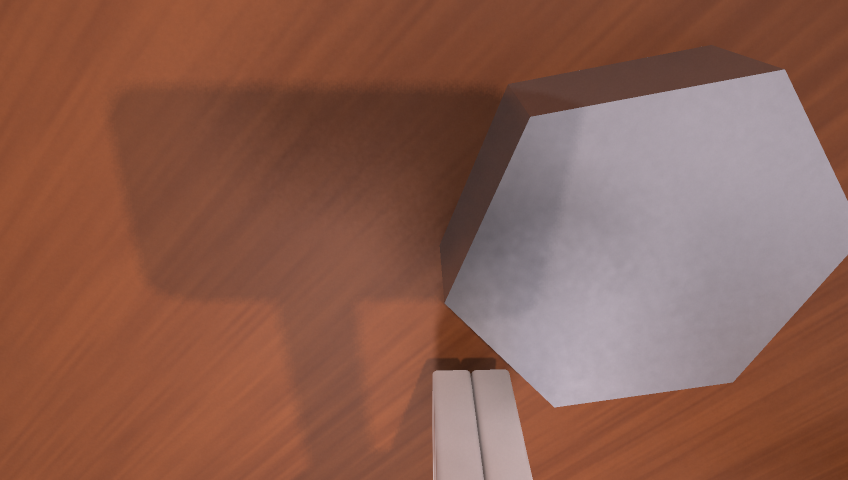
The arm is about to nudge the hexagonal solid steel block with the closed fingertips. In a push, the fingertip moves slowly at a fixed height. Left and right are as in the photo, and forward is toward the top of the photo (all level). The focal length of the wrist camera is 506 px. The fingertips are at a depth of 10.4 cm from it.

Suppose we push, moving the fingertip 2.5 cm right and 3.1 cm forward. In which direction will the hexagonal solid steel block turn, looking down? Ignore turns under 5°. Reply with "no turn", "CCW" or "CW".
CCW
